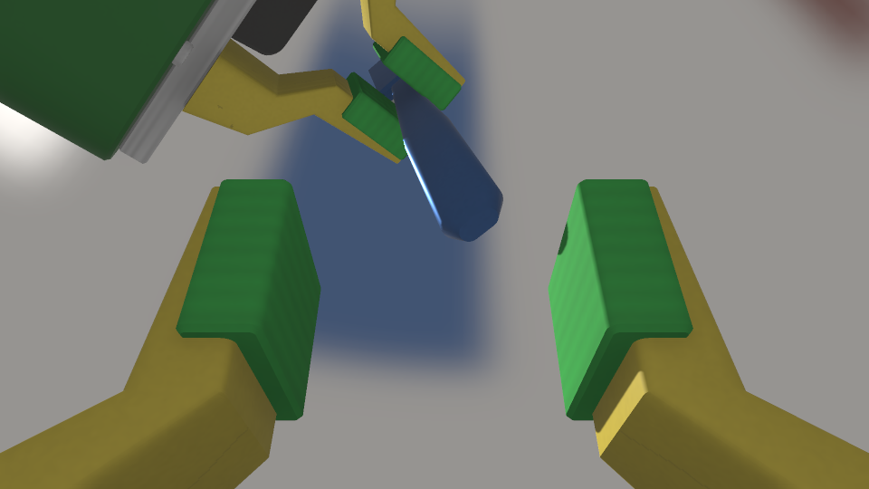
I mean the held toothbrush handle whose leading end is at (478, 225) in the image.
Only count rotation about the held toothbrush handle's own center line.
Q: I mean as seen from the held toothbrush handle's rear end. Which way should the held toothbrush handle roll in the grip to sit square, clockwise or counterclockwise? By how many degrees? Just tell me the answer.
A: 11° clockwise
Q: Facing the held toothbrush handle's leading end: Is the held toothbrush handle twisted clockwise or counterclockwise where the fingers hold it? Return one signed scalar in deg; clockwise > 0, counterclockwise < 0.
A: 11
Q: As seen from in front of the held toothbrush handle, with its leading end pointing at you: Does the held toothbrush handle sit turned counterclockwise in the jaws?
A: no
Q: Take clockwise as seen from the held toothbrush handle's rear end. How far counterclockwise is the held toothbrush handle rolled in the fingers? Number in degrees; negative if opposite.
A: 11
